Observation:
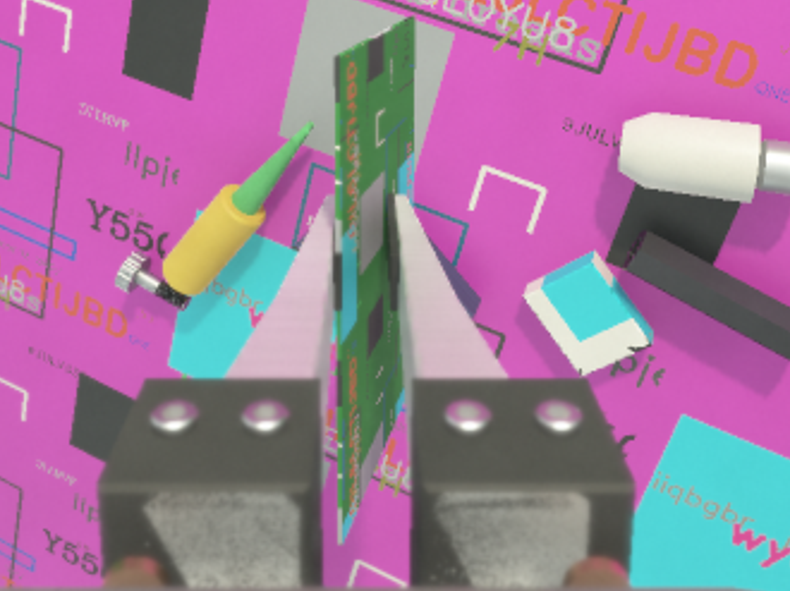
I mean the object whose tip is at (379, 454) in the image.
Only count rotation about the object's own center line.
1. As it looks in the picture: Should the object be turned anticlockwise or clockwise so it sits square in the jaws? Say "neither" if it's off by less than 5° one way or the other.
anticlockwise

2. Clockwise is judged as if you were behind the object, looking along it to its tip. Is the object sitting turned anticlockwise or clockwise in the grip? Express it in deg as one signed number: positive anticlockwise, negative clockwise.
-16
